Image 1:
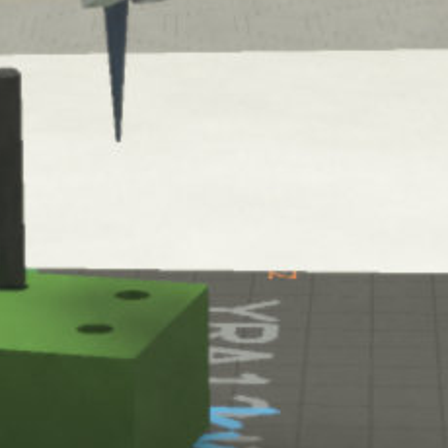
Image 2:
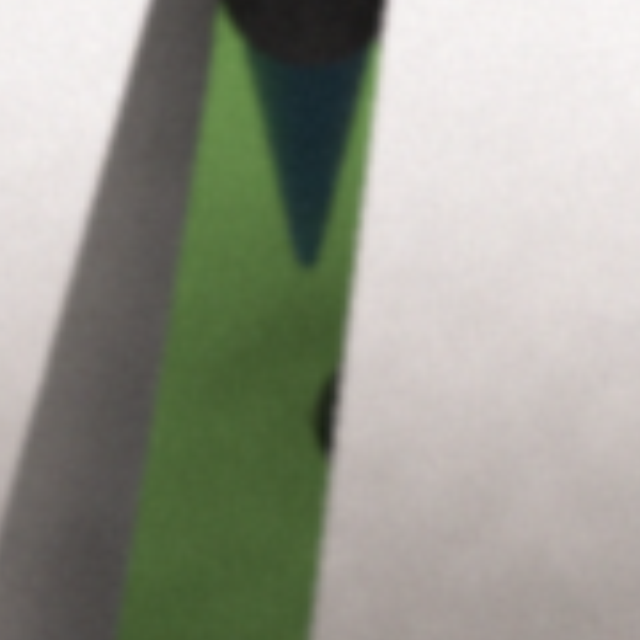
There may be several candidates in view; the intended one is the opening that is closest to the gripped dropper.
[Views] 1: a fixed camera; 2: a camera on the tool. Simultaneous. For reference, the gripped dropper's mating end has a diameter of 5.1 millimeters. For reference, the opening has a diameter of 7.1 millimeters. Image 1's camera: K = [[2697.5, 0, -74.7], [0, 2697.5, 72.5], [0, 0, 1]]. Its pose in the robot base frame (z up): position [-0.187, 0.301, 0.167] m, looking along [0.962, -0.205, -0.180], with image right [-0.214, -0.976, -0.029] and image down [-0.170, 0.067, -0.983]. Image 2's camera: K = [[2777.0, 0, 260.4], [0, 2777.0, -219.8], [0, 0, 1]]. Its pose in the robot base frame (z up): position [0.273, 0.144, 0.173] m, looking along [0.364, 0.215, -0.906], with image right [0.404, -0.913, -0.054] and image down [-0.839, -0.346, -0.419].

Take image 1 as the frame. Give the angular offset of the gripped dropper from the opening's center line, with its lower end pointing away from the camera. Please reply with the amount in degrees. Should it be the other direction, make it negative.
-4

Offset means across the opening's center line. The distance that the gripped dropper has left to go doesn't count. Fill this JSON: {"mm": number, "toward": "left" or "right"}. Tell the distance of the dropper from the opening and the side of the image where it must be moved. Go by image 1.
{"mm": 2.2, "toward": "right"}

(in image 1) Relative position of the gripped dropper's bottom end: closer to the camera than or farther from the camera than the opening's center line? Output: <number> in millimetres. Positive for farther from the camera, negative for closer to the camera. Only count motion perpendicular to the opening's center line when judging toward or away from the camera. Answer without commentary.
-1.5

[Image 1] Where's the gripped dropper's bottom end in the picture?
(118, 142)

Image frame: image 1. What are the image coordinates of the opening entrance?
(132, 295)

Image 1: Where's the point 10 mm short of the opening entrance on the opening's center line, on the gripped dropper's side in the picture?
(131, 244)

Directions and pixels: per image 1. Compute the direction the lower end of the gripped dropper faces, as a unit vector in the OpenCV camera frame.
[0.03, 0.99, 0.12]

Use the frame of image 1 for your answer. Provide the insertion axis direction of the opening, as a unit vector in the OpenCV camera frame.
[0.03, 0.98, 0.18]

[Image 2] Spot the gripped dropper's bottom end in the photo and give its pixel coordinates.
(307, 258)

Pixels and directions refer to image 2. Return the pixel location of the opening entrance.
(381, 419)

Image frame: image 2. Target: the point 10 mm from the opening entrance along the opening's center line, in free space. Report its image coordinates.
(378, 375)

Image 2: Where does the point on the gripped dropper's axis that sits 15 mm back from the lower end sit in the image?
(307, 131)

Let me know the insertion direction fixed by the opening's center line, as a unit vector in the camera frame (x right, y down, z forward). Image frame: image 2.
[0.05, 0.42, 0.91]

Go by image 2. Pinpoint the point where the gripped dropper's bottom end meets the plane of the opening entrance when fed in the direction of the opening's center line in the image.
(330, 414)

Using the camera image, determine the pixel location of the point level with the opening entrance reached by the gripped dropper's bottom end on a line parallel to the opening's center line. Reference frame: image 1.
(120, 297)

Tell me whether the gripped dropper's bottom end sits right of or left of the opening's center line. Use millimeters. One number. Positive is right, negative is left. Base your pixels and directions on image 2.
-2.6

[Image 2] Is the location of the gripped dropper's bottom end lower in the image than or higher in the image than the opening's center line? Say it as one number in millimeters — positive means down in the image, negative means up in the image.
-0.3
